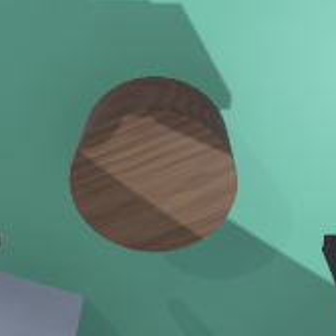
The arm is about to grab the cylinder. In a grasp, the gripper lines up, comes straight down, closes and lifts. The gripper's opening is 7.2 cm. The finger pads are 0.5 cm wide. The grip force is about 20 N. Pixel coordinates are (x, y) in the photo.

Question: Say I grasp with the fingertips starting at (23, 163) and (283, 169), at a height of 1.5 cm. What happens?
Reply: It's held firmly, and lifts cleanly.
